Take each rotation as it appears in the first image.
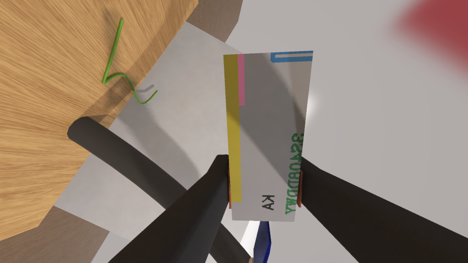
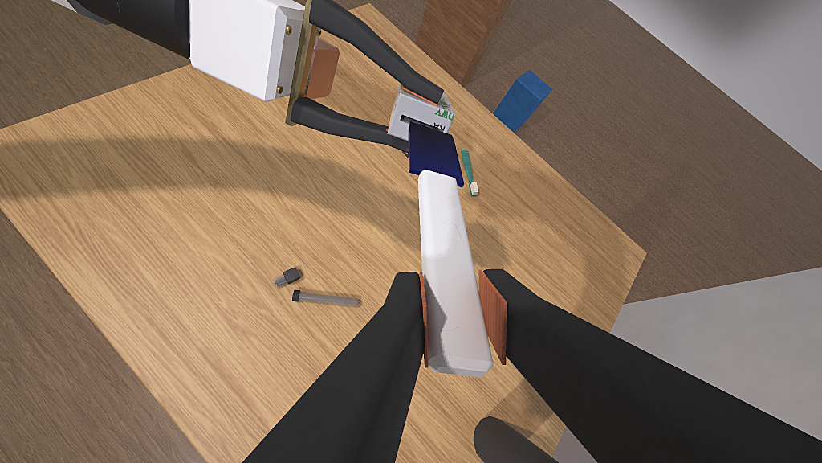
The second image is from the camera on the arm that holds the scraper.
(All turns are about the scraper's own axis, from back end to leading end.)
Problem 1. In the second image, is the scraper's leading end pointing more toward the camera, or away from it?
Away
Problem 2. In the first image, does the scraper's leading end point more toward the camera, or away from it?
Toward
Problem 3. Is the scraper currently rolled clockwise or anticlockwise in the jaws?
Anticlockwise
